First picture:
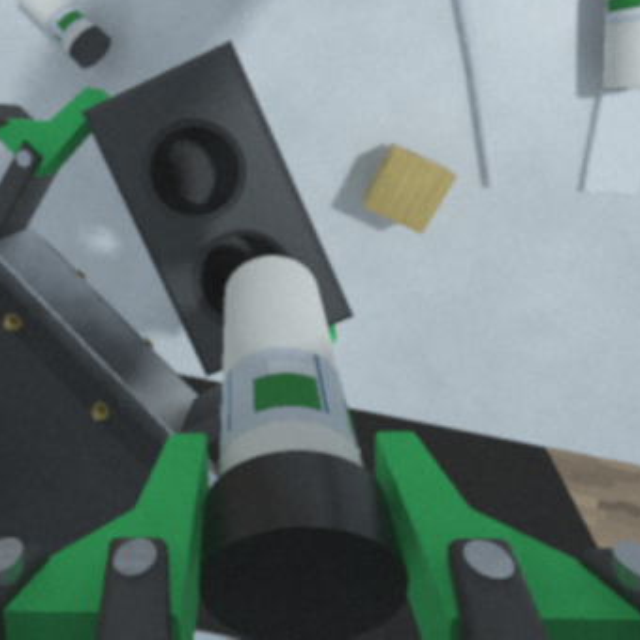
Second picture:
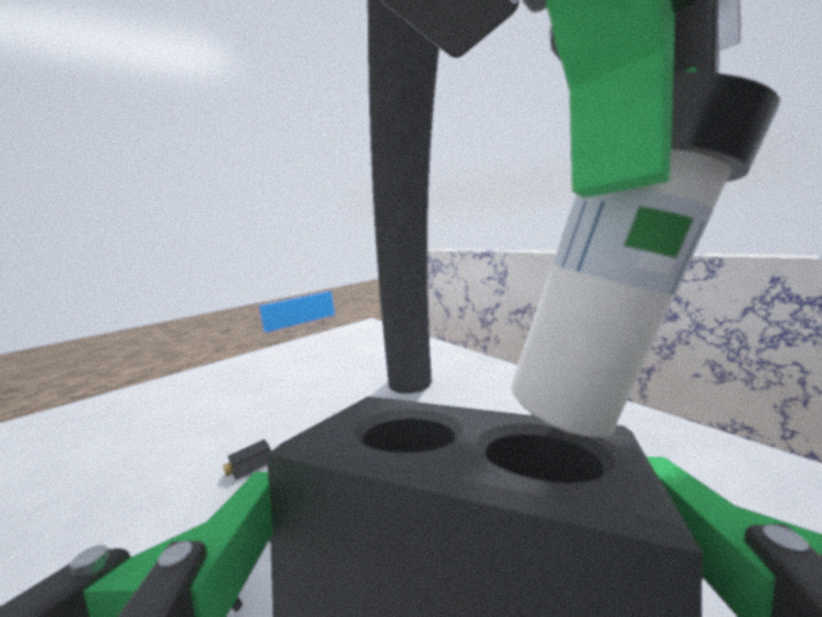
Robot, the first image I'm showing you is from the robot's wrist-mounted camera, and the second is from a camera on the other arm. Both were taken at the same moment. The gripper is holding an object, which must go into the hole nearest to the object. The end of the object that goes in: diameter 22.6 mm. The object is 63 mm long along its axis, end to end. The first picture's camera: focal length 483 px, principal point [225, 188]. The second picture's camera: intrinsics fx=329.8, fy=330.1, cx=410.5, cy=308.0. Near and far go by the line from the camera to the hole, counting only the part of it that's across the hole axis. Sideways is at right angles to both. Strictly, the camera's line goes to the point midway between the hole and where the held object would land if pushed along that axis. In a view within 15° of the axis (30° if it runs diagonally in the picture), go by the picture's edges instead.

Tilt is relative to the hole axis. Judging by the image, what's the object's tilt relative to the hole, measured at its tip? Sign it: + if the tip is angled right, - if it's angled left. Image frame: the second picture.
-18°

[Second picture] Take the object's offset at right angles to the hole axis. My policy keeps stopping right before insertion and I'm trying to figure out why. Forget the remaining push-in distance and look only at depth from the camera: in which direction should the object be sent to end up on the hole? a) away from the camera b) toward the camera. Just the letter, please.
b

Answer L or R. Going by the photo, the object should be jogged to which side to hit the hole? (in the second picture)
L

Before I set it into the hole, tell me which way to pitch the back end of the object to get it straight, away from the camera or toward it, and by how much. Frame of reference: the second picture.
Away from the camera by 7°

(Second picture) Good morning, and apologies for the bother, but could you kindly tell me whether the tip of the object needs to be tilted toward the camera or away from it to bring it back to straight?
Toward
